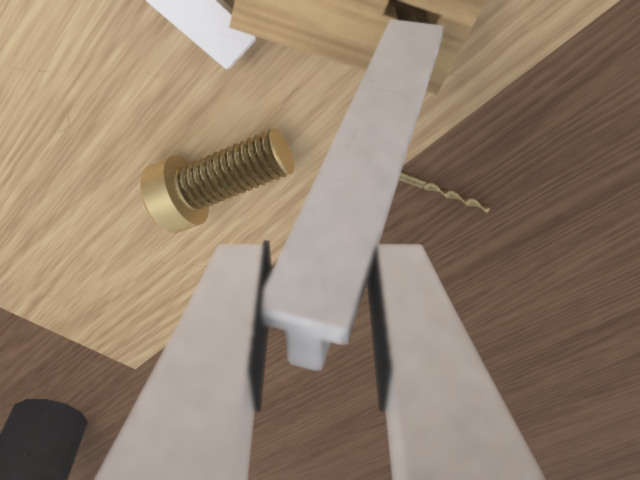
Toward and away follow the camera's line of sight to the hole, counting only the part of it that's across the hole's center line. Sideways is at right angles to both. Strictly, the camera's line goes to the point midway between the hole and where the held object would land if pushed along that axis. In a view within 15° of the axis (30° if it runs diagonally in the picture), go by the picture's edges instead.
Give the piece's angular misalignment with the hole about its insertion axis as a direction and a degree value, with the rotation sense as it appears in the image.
anticlockwise 18 deg

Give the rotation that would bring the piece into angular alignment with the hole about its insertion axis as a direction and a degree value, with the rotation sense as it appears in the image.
clockwise 18 deg

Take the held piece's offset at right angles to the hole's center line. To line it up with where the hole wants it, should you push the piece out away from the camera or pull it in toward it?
Pull in

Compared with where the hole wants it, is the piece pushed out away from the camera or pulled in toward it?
Pushed out

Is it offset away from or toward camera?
Away

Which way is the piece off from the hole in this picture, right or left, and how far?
Right, 1.4 mm

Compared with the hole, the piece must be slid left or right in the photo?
Left

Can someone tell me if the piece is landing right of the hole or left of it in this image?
It's landing right of it.

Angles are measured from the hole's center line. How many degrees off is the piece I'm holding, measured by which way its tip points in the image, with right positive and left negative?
17°
